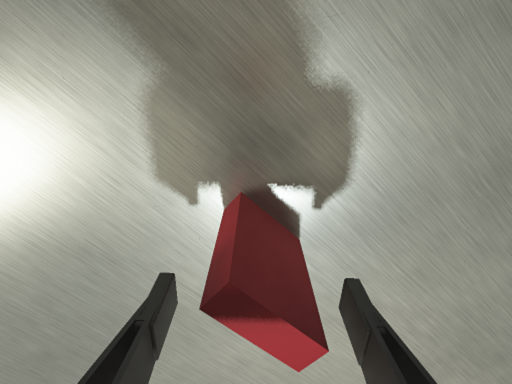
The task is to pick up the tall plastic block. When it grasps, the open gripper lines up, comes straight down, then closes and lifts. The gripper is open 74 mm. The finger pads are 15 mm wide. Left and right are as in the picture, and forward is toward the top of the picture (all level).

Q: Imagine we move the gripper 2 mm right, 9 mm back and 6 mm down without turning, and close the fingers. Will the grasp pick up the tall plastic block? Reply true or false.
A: true

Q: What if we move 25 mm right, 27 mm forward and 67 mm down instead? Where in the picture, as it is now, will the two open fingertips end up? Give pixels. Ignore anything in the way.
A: (240, 180) and (356, 184)

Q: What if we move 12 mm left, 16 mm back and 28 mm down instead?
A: (171, 274) and (301, 278)

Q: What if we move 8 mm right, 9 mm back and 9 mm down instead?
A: (200, 290) and (349, 294)

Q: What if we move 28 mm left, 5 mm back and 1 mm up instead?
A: (116, 298) and (279, 302)
